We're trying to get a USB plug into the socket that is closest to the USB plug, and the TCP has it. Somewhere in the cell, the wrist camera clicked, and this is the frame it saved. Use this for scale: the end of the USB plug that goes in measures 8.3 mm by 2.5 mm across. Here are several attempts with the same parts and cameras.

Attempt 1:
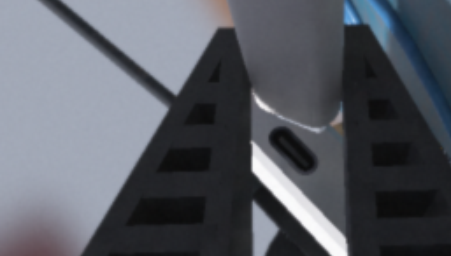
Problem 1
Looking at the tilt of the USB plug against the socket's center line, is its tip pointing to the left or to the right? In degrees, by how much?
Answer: 0°

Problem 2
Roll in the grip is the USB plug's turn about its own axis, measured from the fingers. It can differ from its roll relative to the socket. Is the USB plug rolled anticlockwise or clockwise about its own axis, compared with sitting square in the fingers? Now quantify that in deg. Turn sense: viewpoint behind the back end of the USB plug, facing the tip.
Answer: clockwise, 25°

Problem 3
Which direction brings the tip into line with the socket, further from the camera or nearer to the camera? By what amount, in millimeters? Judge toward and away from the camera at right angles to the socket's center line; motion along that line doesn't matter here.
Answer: nearer, 1.4 mm

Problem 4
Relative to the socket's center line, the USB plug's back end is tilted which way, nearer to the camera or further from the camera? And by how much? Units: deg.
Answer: 0°

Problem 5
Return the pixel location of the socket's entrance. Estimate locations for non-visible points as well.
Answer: [293, 150]

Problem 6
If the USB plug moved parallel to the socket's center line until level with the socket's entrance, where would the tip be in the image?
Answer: [303, 140]

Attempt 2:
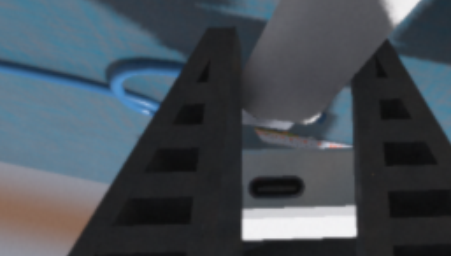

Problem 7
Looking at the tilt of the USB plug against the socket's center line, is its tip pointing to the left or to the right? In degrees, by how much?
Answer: left, 21°

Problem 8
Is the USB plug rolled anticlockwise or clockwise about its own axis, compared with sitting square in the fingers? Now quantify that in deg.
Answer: 0°

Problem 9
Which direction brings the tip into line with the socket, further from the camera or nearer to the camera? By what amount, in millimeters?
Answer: nearer, 3.3 mm

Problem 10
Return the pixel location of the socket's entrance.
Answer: [276, 187]

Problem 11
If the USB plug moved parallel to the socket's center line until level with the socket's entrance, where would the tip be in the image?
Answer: [276, 169]

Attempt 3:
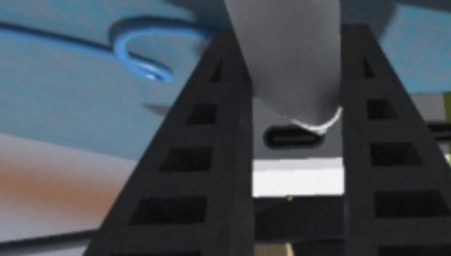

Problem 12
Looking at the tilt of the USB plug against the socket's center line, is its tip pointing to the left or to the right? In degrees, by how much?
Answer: right, 1°

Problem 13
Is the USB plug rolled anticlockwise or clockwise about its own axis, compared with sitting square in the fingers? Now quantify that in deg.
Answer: clockwise, 31°

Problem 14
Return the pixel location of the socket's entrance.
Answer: [293, 137]

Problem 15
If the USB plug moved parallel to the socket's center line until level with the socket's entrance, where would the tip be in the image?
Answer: [305, 136]

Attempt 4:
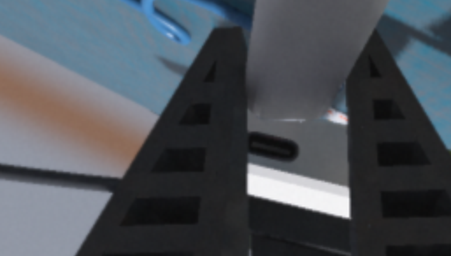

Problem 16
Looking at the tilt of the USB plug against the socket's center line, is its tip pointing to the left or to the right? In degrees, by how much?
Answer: left, 7°

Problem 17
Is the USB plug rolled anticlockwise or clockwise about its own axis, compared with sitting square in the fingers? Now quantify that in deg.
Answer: 0°

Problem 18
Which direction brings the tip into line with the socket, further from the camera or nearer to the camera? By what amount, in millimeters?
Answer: nearer, 0.2 mm

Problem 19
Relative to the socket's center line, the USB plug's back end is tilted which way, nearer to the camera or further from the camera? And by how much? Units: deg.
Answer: nearer, 2°

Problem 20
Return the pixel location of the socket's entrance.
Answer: [270, 146]

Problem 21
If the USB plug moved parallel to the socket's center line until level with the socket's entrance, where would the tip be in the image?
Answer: [281, 145]
